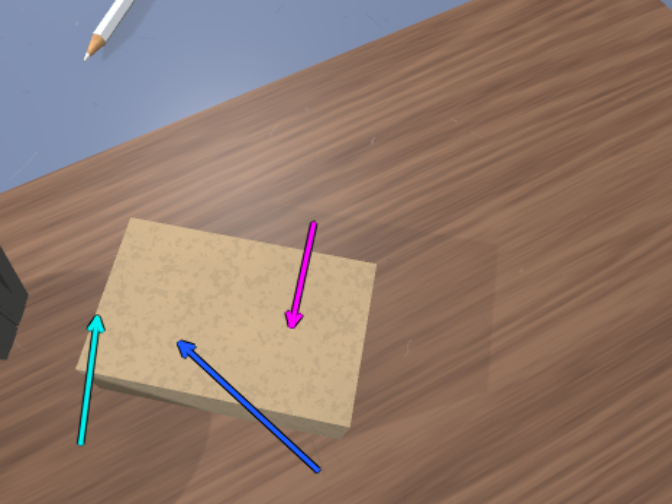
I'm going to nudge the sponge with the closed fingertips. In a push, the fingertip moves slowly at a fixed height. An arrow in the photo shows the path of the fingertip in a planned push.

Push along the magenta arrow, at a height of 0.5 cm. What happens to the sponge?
It slides, and turns clockwise by about 25° (seen from above).
